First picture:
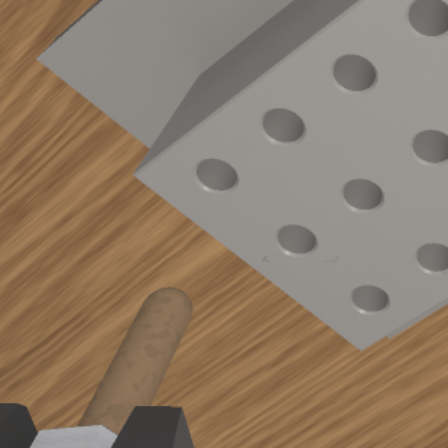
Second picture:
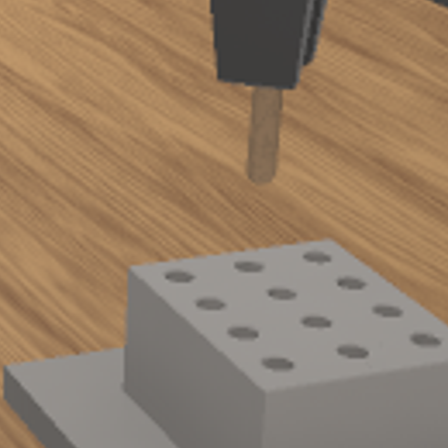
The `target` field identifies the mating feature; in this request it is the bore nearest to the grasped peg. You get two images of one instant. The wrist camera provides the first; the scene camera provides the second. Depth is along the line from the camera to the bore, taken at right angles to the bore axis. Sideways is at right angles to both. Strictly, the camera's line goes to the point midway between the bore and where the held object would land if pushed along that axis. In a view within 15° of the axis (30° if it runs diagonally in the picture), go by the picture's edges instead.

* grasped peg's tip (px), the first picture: [175, 294]
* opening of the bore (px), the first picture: [282, 127]
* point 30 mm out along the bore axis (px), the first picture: [227, 239]
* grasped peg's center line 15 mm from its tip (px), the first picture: [134, 376]
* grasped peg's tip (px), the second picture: [260, 184]
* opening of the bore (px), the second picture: [243, 332]
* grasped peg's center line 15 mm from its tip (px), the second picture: [265, 120]
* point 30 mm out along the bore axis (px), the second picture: [252, 215]
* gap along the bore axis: 40 mm
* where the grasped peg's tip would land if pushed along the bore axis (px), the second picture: [247, 341]
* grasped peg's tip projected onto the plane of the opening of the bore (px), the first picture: [257, 136]
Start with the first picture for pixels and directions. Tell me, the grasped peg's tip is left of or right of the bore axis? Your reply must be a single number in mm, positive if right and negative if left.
-3
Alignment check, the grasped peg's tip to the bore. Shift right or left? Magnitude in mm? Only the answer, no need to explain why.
3 mm right
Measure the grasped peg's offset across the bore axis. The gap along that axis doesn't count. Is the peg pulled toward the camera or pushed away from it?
pushed
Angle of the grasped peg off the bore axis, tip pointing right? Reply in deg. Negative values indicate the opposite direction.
-1
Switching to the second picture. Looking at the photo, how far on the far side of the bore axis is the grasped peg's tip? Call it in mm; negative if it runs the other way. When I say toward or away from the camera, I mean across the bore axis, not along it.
-5
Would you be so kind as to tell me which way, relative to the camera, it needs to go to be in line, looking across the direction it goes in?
Away from the camera
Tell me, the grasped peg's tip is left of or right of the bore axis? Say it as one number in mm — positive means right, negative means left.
1
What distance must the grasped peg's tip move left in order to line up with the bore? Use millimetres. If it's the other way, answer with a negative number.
1
